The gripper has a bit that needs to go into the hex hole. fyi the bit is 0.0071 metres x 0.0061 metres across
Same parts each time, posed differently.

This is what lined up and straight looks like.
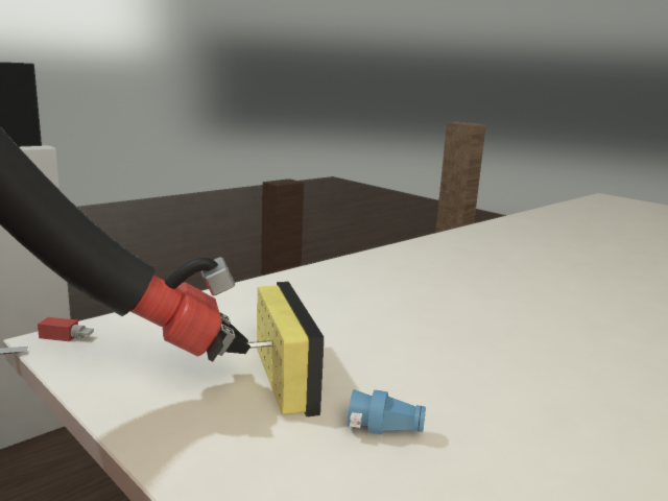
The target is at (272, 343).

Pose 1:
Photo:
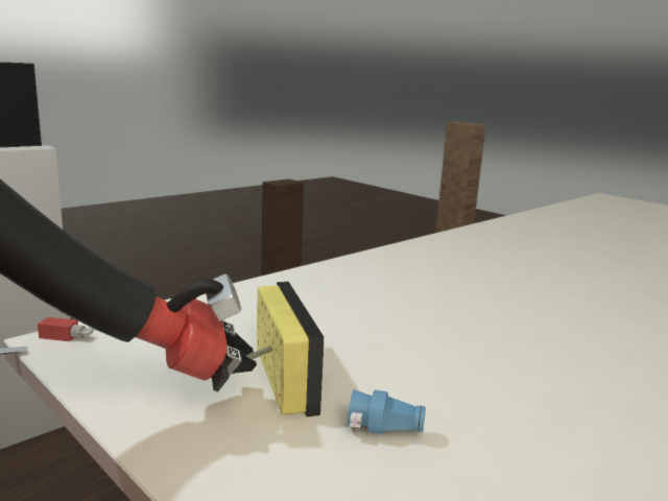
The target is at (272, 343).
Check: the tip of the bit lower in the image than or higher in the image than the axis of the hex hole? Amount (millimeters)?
lower, 5.1 mm
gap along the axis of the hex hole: 2.3 mm

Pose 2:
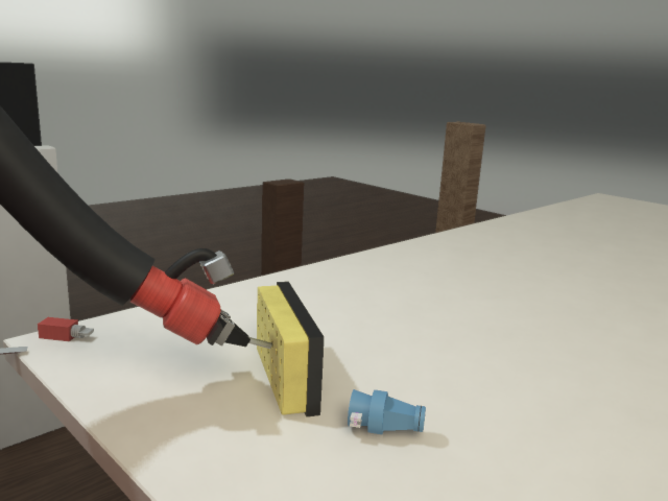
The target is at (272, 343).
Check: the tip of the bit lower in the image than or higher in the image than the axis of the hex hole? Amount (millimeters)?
lower, 2.8 mm
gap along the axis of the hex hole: 1.1 mm

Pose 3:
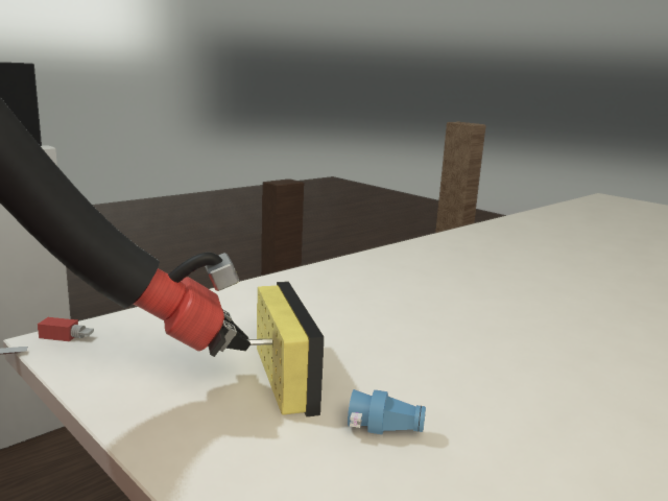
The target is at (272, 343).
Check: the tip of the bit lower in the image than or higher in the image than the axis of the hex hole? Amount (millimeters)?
higher, 2.1 mm
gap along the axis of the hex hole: 0.3 mm

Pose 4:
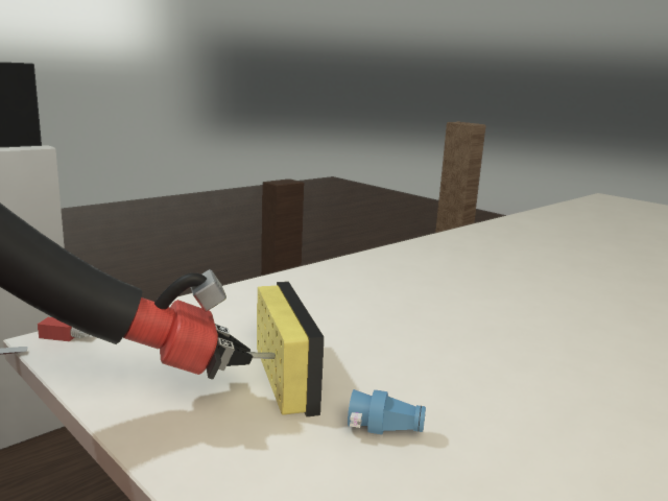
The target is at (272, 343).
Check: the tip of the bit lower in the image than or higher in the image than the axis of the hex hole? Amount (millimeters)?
lower, 13.8 mm
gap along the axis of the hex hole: 0.7 mm

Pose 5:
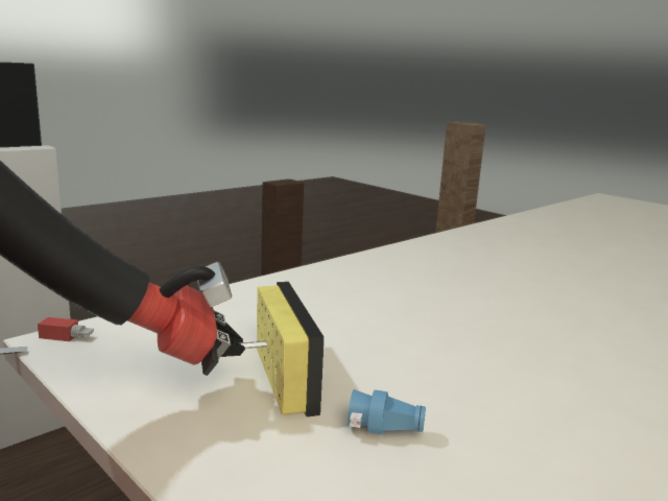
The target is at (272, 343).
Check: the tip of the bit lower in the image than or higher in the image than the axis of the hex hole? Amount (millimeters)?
0.0 mm
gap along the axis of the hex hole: 6.4 mm

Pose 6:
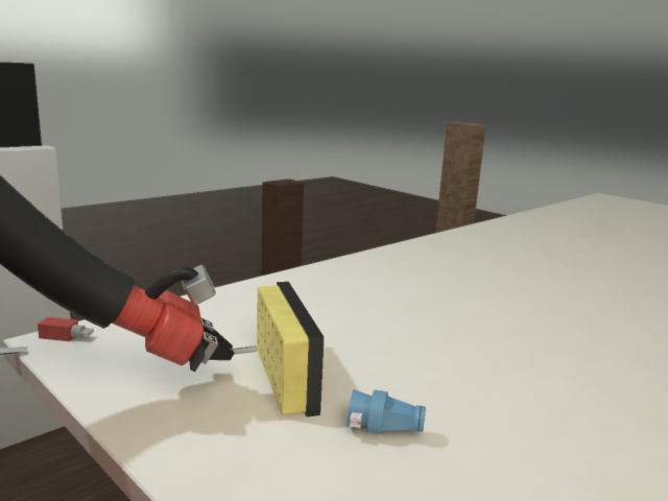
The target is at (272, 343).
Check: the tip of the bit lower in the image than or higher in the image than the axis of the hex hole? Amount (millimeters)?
lower, 4.2 mm
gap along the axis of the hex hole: 17.8 mm

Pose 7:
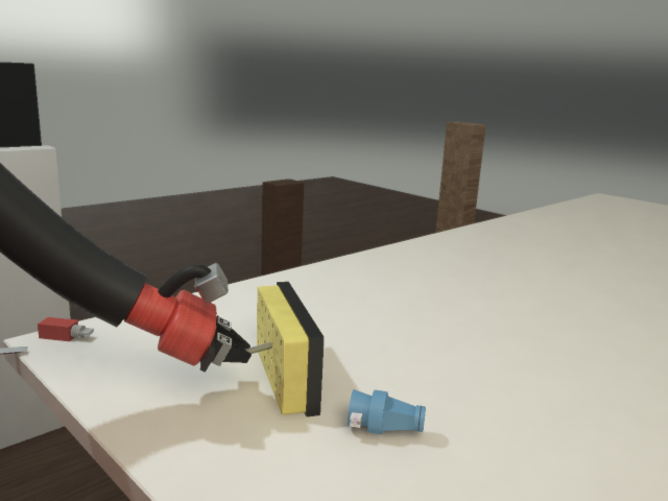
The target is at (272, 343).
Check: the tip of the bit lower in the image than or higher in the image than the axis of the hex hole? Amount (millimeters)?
lower, 1.8 mm
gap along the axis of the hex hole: 3.0 mm
